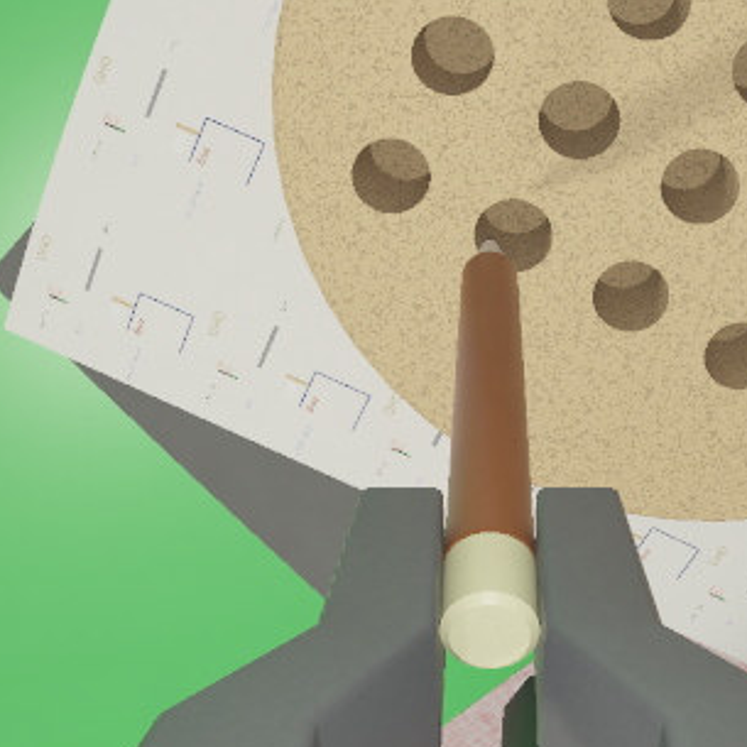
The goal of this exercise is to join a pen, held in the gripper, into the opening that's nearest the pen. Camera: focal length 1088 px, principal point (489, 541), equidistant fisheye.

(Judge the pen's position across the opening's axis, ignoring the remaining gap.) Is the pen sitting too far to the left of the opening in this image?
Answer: Yes
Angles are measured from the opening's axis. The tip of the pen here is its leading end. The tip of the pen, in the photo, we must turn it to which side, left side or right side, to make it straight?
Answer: right
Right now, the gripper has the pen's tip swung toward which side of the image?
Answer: Left
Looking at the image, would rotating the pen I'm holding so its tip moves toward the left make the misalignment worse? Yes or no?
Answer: Yes
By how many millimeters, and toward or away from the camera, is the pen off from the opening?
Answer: 4.0 mm toward the camera.
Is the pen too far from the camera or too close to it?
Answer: Too close to the camera, by 4.0 mm.
